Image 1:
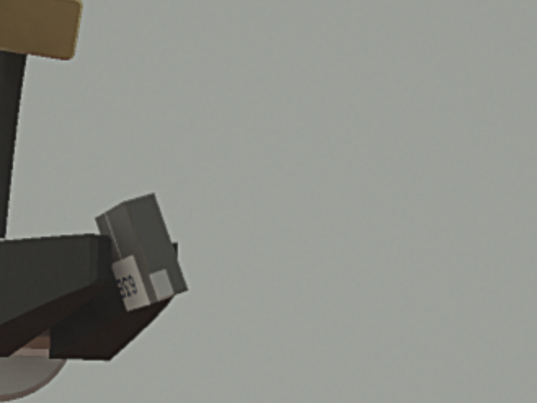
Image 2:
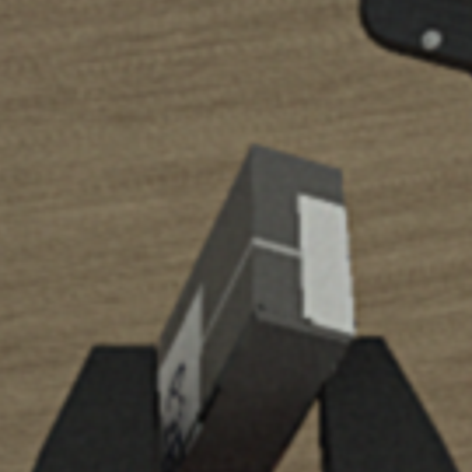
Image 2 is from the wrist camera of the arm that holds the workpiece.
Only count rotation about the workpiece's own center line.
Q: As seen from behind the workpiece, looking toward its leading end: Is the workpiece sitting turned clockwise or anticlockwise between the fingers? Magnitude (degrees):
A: clockwise, 21.9 deg
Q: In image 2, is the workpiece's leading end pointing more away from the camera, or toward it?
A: away
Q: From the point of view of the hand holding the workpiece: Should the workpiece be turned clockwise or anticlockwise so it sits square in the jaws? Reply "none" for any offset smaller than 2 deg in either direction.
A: anticlockwise
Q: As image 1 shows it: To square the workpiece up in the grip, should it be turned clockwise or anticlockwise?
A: clockwise
